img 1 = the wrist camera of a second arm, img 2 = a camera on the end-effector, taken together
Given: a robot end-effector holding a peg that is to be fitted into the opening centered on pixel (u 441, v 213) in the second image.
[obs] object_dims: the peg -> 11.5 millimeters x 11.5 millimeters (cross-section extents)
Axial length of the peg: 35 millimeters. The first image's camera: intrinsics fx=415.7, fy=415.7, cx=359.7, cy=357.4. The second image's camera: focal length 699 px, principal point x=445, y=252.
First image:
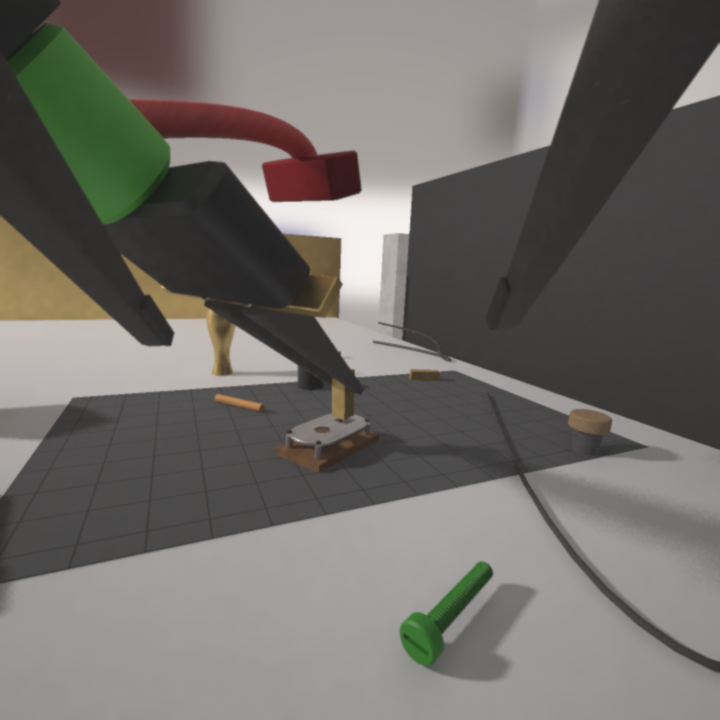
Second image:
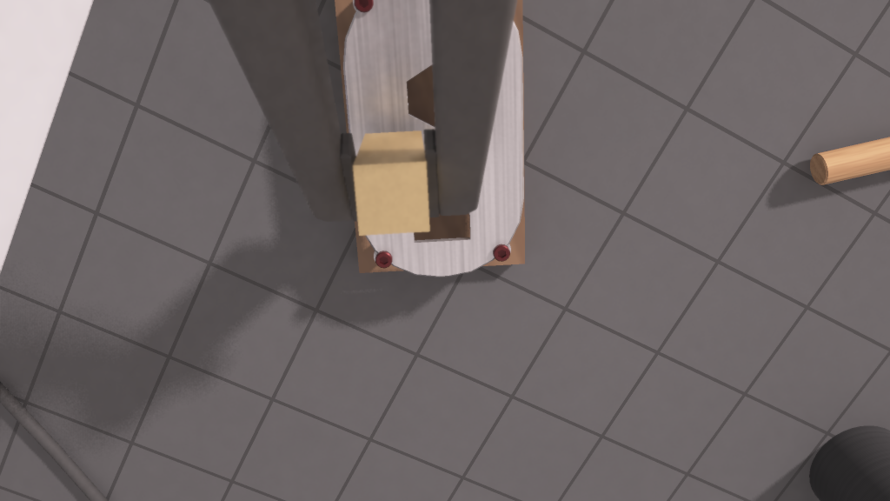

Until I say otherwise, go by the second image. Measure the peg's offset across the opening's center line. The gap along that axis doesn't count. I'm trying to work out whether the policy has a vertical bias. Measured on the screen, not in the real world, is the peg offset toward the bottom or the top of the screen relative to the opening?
Top

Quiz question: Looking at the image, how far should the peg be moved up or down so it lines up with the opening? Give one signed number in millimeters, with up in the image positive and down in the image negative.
-14.5 mm

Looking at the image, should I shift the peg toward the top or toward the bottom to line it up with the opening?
Shift it toward the bottom of the image.

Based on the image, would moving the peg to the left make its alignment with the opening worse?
Yes
